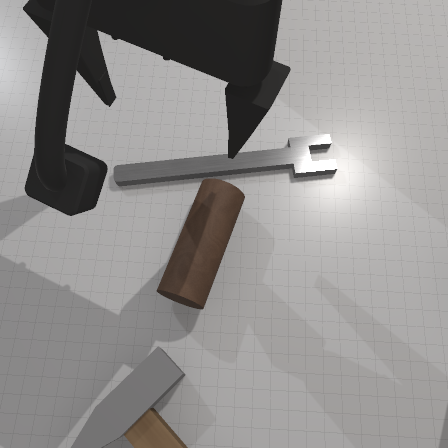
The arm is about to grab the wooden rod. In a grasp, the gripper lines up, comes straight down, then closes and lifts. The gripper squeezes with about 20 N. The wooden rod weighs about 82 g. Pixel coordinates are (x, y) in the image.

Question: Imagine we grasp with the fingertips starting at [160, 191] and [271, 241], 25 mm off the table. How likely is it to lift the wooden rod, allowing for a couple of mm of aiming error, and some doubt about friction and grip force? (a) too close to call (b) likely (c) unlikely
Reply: a
